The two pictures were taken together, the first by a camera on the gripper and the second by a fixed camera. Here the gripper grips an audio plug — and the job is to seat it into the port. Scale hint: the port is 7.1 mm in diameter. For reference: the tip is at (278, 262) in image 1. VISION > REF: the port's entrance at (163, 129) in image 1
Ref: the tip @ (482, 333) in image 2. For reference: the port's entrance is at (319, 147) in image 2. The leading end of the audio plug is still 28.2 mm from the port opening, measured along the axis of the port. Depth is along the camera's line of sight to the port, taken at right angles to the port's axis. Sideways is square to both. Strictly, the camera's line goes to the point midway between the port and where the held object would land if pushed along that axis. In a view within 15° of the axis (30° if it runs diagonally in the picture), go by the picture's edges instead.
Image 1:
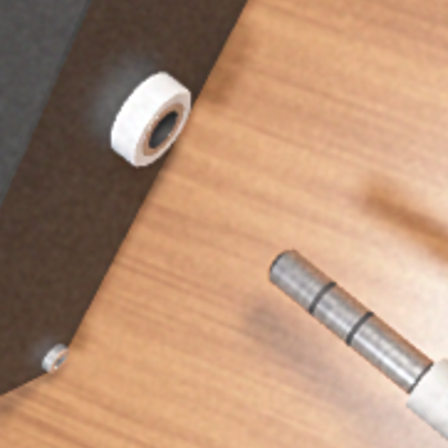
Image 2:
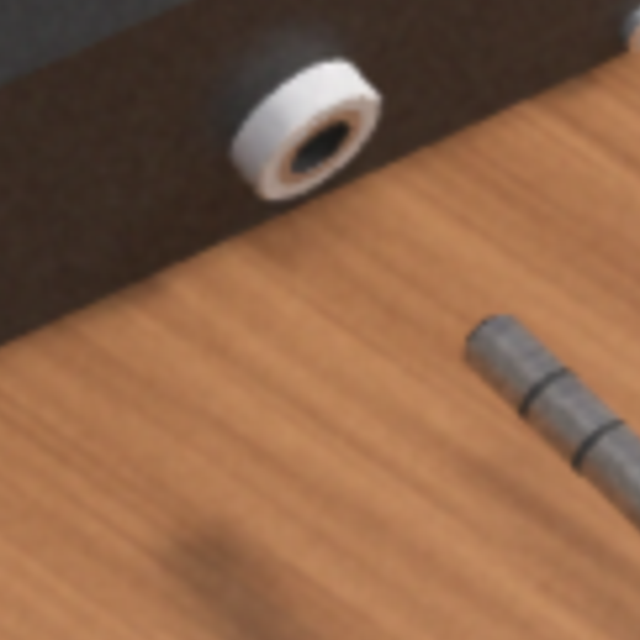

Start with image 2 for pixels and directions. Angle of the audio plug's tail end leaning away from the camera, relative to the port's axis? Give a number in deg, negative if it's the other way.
-3
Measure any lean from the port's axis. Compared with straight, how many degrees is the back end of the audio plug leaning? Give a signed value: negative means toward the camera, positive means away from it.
-3°
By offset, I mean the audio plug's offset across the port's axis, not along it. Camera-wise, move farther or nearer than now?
Farther
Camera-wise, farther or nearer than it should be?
Nearer
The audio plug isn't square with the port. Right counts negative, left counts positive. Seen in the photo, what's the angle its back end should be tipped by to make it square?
4°
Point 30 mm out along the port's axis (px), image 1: (310, 244)
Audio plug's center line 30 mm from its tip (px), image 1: (425, 382)
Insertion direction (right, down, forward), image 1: [-0.78, -0.62, 0.05]
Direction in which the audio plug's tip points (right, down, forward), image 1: [-0.76, -0.63, 0.14]
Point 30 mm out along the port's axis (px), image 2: (510, 362)
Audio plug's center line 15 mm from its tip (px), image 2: (587, 434)
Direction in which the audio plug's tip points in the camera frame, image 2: [-0.52, -0.69, 0.50]
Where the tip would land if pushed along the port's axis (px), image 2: (302, 129)
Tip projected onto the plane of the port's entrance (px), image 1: (137, 152)
